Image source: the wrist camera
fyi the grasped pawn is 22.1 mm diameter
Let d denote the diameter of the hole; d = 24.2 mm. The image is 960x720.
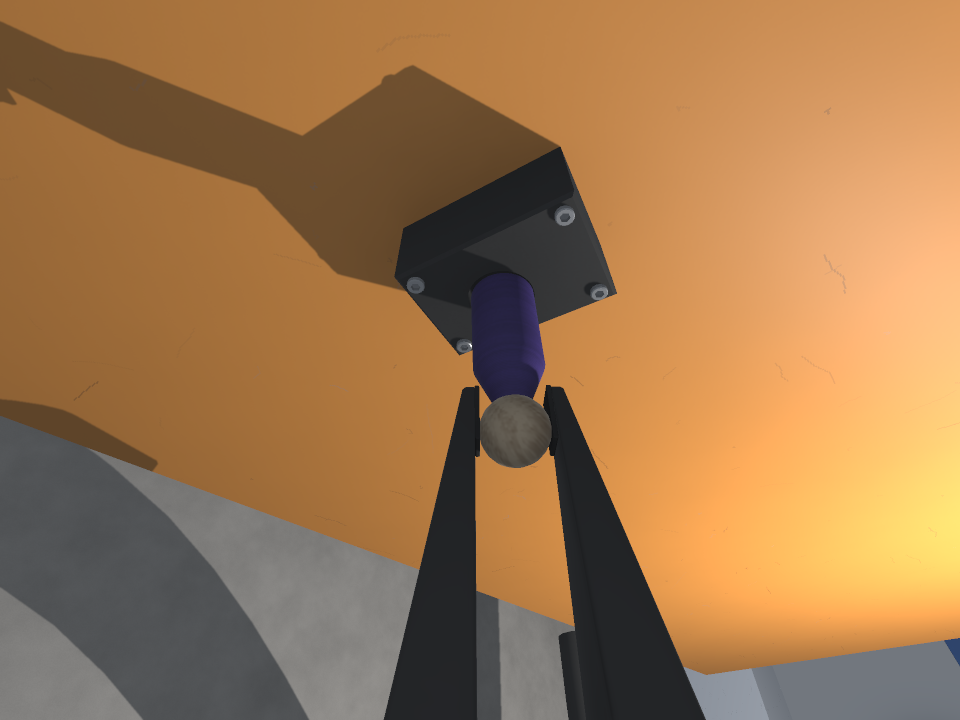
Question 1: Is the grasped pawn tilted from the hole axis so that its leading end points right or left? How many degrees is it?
left, 0.8 degrees
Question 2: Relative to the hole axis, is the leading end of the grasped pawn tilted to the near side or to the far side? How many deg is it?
near side, 1.1 degrees
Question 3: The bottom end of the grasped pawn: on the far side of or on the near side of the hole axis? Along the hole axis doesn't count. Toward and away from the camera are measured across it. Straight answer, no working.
near side
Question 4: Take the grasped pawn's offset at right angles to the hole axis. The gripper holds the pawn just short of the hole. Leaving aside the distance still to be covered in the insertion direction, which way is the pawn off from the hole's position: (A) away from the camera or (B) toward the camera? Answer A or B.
B
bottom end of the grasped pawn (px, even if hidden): (502, 297)
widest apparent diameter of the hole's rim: 67 px
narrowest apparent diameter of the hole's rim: 52 px
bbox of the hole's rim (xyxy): [468, 271, 534, 323]
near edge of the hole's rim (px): (499, 271)
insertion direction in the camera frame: [-0.01, -0.73, 0.69]
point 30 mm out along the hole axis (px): (505, 358)
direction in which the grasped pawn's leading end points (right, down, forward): [-0.03, -0.74, 0.67]
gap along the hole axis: 2.7 mm
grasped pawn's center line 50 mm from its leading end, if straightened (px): (510, 410)
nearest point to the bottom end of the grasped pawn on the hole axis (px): (501, 303)
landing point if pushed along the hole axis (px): (501, 292)
